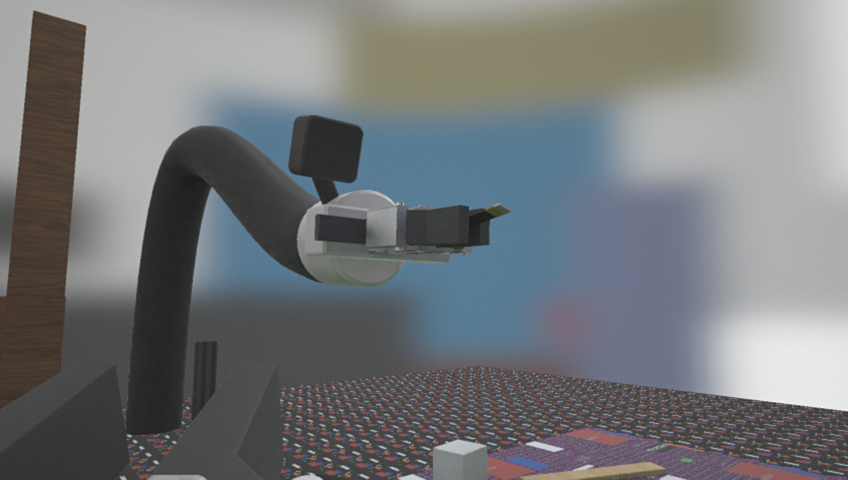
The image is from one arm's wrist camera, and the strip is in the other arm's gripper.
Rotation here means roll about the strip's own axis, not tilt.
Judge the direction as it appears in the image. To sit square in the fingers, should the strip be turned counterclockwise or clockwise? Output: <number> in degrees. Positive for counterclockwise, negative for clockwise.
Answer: +19
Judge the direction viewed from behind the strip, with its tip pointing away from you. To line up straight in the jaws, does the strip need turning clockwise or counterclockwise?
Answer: clockwise
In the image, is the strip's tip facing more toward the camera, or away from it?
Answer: toward
